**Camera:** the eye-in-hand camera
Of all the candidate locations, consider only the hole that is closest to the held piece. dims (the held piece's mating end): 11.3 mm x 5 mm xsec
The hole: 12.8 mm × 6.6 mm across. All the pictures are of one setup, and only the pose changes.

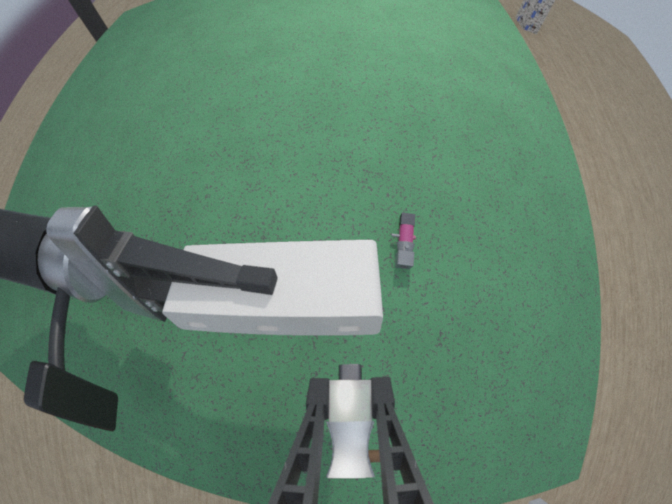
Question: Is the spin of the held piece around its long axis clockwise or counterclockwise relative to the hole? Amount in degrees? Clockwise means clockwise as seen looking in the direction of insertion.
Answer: 0 degrees
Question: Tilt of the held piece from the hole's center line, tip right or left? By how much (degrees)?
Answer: 0 degrees
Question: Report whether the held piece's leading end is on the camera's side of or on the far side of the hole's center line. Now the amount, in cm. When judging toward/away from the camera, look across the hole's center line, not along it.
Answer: camera's side, 0.02 cm
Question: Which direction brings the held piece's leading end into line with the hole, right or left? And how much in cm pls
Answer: left, 0.01 cm
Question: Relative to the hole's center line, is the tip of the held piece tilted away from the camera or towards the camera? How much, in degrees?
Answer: towards, 3 degrees
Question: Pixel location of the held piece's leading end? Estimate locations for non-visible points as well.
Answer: [350, 365]
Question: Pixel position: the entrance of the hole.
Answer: [349, 328]
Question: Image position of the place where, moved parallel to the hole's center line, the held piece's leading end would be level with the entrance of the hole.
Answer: [349, 328]
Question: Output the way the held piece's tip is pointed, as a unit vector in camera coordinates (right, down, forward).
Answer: [0.01, -0.83, 0.55]

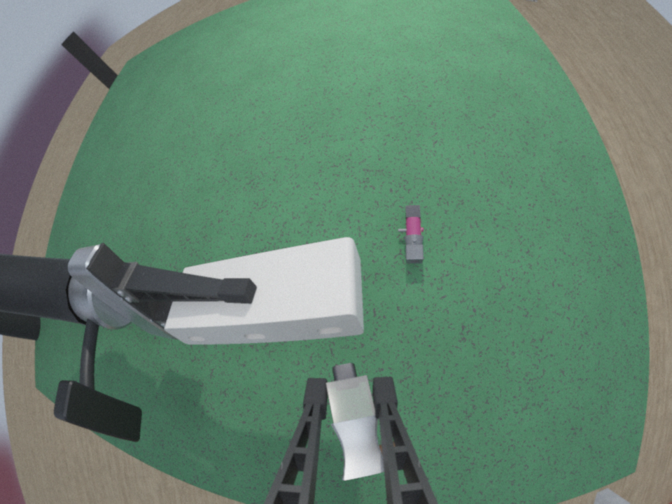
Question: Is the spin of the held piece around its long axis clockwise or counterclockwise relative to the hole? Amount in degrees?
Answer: clockwise, 13 degrees
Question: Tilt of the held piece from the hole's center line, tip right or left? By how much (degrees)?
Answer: left, 11 degrees
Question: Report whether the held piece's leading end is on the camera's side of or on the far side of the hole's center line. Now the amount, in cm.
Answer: far side, 0.45 cm
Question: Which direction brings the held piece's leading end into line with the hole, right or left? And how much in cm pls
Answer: left, 0.68 cm
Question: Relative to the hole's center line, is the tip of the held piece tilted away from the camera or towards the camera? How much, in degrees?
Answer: 0 degrees
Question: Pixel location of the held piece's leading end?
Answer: [343, 365]
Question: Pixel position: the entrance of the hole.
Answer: [329, 330]
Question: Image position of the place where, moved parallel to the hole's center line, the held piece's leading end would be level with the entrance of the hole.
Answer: [343, 334]
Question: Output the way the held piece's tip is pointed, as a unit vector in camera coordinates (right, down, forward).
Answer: [-0.18, -0.77, 0.61]

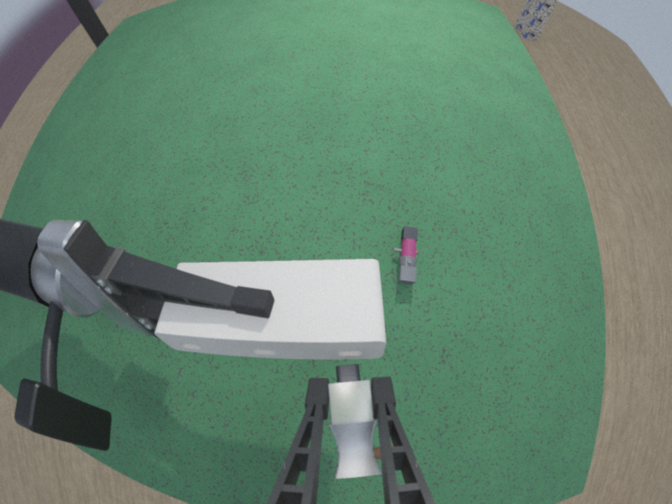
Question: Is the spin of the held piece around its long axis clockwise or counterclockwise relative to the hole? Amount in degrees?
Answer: 0 degrees
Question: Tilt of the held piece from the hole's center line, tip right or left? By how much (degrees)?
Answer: left, 5 degrees
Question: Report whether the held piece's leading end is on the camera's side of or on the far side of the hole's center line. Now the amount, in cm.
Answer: far side, 0.09 cm
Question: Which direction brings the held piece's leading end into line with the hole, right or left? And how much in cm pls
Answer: right, 0.15 cm
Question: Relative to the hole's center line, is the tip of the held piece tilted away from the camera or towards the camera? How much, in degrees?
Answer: towards, 11 degrees
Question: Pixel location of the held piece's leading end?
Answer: [347, 365]
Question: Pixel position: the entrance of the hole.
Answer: [350, 353]
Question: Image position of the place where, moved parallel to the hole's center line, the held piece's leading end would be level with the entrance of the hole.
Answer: [347, 354]
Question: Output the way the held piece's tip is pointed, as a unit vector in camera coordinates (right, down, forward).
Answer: [-0.08, -0.88, 0.47]

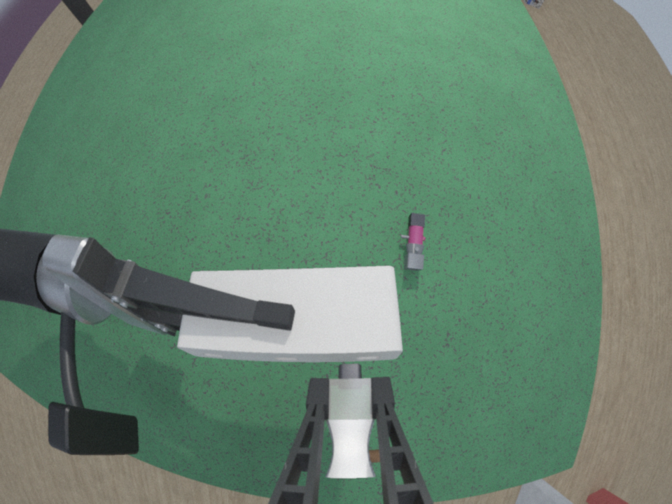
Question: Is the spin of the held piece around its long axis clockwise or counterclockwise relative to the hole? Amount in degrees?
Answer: 0 degrees
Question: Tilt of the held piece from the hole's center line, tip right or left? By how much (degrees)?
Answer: 0 degrees
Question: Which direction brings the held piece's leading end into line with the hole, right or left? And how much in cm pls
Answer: right, 0.93 cm
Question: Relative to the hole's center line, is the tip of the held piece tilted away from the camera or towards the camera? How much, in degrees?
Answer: away, 8 degrees
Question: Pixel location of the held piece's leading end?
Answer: [349, 365]
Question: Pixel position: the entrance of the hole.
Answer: [368, 357]
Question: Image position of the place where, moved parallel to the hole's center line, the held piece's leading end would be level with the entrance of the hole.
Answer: [349, 355]
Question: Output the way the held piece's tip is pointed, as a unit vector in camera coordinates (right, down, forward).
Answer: [0.01, -0.78, 0.63]

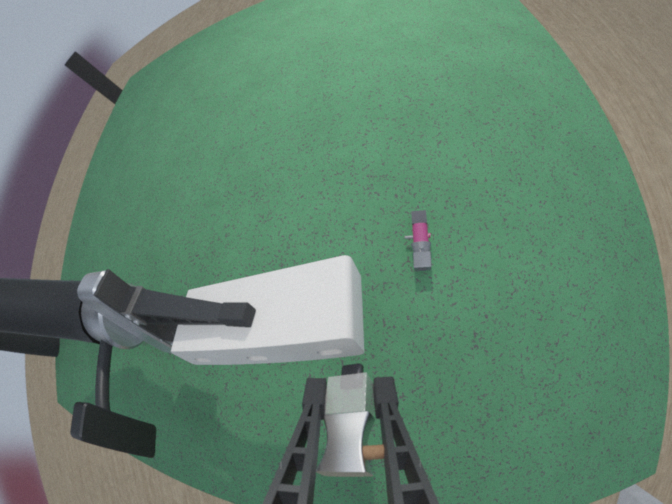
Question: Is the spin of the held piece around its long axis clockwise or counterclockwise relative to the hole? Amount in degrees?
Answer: counterclockwise, 2 degrees
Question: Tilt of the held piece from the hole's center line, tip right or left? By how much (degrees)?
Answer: right, 5 degrees
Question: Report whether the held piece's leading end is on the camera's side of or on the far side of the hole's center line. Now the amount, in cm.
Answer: far side, 0.39 cm
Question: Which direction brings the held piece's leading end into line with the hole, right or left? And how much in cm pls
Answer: left, 1.16 cm
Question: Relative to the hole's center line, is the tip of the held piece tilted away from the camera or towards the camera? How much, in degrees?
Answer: away, 15 degrees
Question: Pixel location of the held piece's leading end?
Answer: [352, 366]
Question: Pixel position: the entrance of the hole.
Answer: [329, 352]
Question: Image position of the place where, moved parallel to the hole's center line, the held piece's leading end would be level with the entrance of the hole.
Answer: [352, 354]
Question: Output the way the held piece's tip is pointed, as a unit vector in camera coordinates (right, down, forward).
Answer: [0.09, -0.59, 0.80]

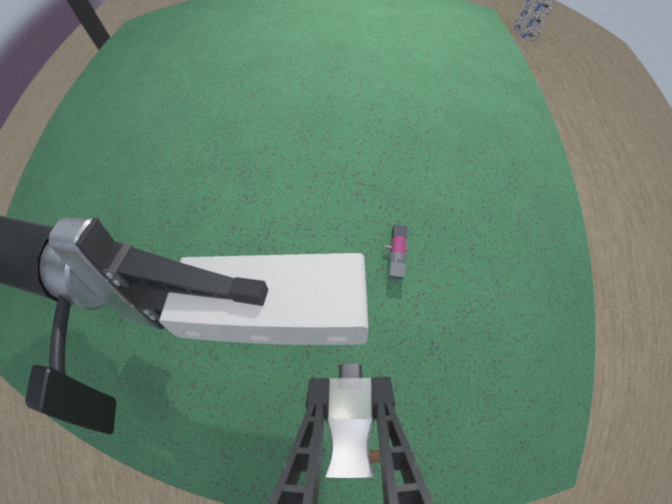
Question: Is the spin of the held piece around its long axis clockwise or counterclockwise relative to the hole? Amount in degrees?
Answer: 0 degrees
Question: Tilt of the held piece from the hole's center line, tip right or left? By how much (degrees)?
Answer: right, 1 degree
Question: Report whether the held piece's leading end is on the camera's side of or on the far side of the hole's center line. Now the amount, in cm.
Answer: camera's side, 0.63 cm
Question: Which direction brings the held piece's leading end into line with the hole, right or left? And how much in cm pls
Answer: left, 0.70 cm
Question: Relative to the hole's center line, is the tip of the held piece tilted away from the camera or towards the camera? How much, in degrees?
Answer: away, 2 degrees
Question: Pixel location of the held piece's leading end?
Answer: [350, 365]
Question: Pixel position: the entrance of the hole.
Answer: [336, 338]
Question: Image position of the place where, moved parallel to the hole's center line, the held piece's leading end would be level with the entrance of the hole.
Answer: [350, 334]
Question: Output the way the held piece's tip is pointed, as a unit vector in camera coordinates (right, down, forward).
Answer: [0.02, -0.76, 0.65]

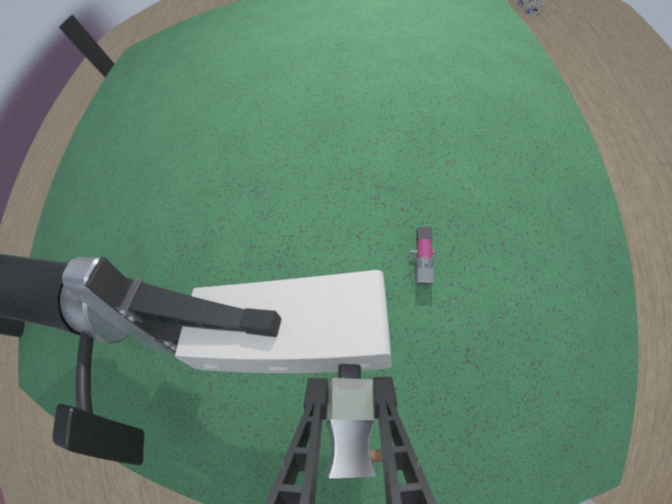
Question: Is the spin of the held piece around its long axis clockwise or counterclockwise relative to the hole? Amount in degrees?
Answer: clockwise, 22 degrees
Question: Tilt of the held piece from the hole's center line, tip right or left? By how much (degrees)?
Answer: 0 degrees
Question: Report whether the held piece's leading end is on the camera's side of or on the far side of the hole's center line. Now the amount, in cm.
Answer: camera's side, 0.19 cm
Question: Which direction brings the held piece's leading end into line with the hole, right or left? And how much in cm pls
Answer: right, 0.44 cm
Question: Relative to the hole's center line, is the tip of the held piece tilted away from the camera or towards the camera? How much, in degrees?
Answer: 0 degrees
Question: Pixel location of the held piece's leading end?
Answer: [349, 365]
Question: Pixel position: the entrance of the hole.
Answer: [358, 365]
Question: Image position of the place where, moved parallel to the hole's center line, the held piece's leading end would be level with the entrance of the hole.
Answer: [349, 365]
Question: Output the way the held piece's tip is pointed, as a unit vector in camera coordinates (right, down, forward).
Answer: [0.01, -0.78, 0.63]
